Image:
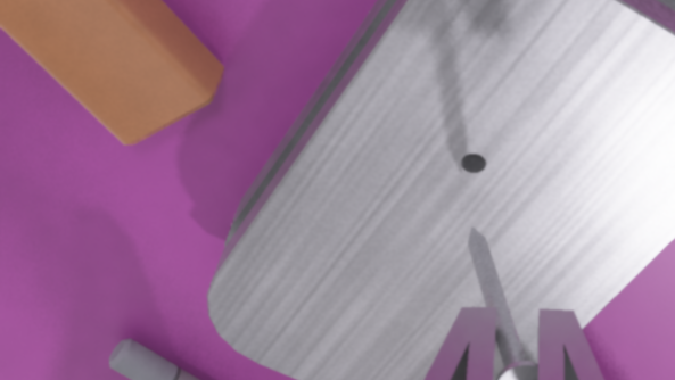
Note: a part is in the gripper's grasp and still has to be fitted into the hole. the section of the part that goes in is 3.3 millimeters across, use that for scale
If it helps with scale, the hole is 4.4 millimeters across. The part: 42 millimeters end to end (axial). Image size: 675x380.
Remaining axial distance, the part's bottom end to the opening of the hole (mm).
7.6 mm
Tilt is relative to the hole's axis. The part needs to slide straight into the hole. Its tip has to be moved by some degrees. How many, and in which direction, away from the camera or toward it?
13 degrees, toward the camera.
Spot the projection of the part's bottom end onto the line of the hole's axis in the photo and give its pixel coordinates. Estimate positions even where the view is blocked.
x=470, y=192
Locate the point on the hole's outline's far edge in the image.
x=472, y=173
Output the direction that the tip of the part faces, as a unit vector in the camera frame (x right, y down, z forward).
[-0.22, -0.39, 0.90]
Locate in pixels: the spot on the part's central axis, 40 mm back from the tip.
x=518, y=375
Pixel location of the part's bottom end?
x=472, y=228
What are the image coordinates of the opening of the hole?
x=473, y=163
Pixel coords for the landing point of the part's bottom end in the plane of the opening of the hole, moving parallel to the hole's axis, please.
x=475, y=198
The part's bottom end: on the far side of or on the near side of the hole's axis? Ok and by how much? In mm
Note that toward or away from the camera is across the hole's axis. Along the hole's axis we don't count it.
Far side, 8.0 mm
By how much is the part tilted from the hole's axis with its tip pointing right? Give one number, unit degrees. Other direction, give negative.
-12
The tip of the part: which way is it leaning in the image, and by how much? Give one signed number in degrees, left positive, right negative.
12°
